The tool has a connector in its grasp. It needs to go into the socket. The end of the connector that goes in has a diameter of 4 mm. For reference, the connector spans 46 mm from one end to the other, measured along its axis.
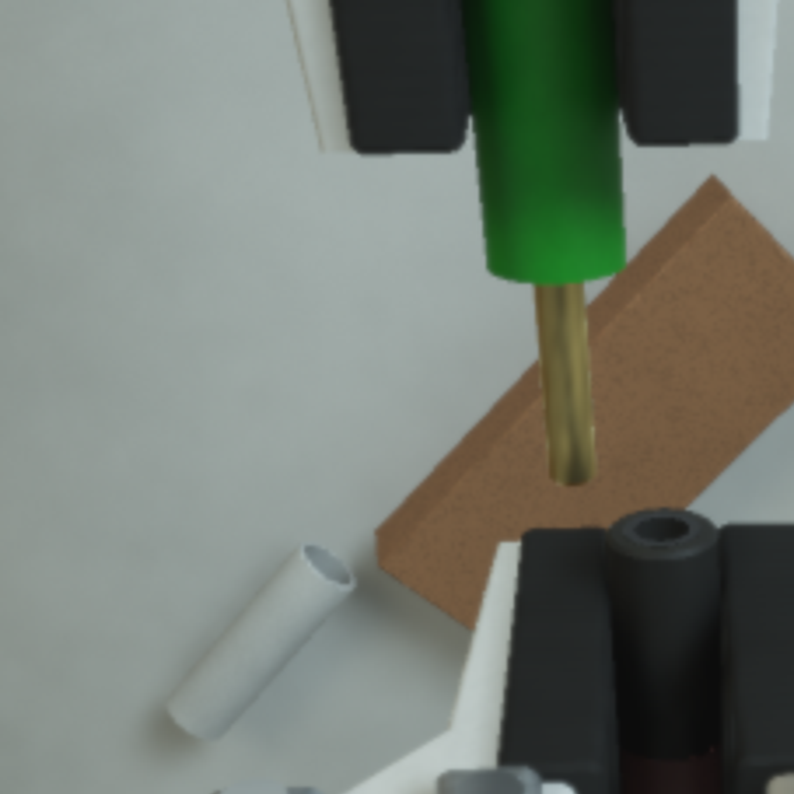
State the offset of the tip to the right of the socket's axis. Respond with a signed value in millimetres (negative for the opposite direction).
-7
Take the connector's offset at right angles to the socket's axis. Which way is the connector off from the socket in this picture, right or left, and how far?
Left, 7 mm
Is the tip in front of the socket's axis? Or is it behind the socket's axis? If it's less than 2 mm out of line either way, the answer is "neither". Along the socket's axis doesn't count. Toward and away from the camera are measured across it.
behind
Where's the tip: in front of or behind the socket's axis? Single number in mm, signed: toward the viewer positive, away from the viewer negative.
-10
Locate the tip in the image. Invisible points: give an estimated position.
(573,480)
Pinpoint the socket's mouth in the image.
(661,529)
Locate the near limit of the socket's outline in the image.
(663,541)
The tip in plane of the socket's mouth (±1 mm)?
yes
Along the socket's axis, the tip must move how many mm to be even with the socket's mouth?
0 mm
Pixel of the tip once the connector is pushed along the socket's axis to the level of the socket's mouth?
(573,483)
